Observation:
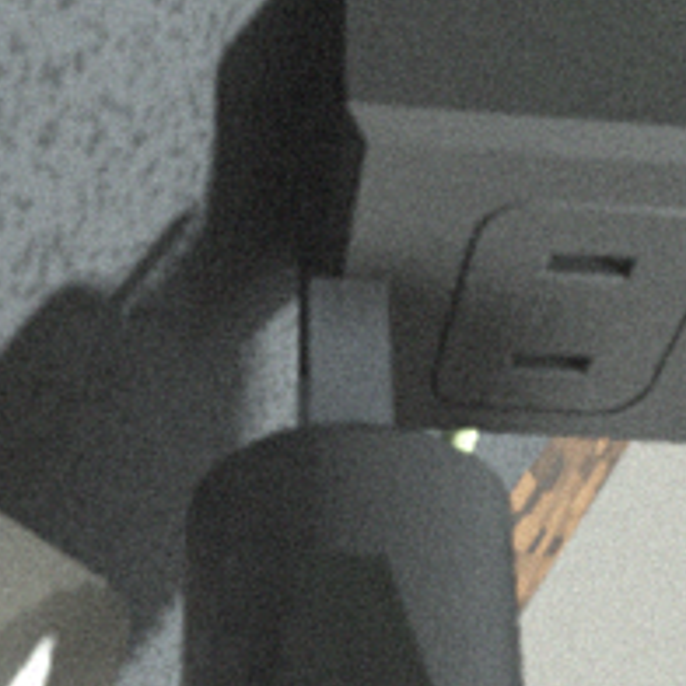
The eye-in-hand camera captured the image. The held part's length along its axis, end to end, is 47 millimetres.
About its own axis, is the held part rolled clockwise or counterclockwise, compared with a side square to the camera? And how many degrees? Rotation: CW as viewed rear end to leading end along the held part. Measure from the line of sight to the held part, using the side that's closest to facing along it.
7.5° clockwise

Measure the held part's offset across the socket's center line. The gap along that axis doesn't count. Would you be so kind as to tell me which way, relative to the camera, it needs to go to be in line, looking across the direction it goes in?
Away from the camera

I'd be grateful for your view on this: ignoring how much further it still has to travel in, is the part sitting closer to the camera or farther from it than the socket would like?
closer

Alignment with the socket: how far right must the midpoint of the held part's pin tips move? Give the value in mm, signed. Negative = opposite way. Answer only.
20.0

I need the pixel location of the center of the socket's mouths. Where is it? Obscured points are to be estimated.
[566, 318]

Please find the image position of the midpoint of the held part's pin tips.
[339, 334]

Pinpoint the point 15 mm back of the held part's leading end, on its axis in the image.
[341, 478]

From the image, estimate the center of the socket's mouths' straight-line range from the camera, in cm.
13.3 cm

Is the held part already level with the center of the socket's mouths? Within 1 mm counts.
no

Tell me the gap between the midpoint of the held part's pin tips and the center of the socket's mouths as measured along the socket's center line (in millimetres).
4.2

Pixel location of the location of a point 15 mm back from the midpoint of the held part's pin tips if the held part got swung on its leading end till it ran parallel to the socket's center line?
[341, 478]

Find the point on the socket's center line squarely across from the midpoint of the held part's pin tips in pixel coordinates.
[570, 356]

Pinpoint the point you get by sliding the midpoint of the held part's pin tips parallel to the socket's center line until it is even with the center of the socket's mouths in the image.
[338, 296]
